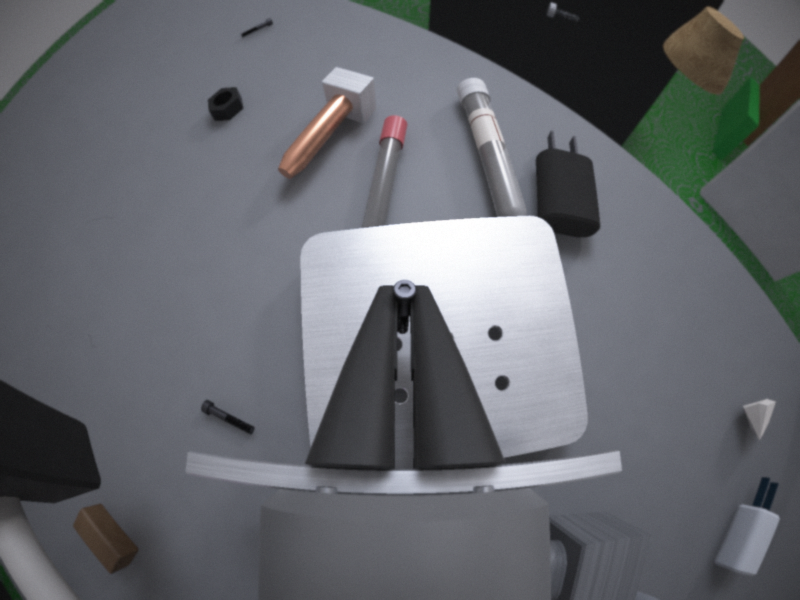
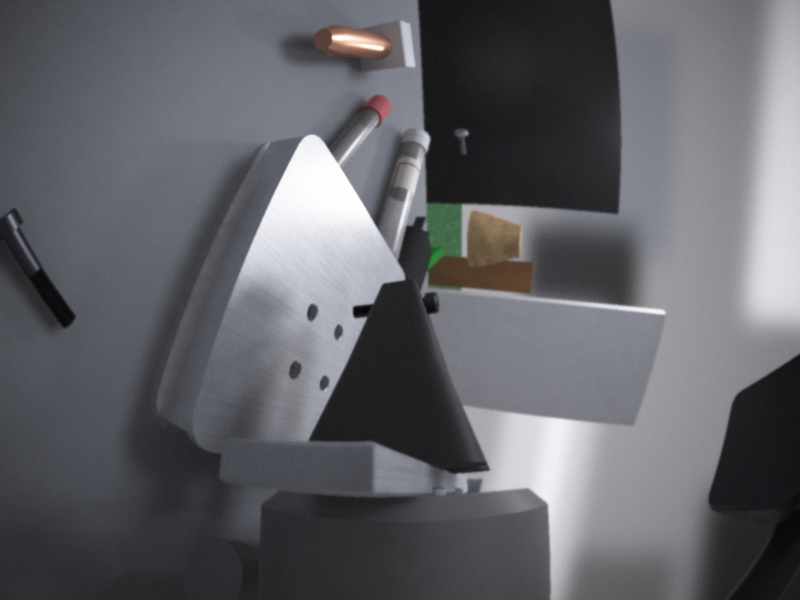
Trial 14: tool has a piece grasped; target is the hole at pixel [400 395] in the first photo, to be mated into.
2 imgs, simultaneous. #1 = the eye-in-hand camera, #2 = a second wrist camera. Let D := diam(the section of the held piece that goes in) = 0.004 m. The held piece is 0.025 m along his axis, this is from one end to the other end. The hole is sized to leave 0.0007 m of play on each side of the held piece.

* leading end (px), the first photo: [402, 329]
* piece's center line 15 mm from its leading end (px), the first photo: [403, 306]
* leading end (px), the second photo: [354, 312]
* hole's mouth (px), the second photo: [295, 370]
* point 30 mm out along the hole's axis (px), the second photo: [389, 391]
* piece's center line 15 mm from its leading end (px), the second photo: [403, 306]
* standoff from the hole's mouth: 12 mm
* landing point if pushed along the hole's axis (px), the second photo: [319, 307]
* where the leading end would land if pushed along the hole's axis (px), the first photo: [402, 335]
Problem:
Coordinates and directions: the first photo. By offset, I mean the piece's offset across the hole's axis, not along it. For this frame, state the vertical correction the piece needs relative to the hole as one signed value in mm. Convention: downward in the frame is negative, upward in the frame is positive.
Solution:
-21 mm
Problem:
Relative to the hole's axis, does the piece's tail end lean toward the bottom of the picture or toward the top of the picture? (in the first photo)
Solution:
up
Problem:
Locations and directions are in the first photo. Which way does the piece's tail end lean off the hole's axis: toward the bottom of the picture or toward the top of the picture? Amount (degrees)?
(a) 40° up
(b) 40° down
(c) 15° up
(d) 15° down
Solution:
c
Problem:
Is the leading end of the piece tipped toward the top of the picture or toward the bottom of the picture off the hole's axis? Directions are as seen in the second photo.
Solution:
down
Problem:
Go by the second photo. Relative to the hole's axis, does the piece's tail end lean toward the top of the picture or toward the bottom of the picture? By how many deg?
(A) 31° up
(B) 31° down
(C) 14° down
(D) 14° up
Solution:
D
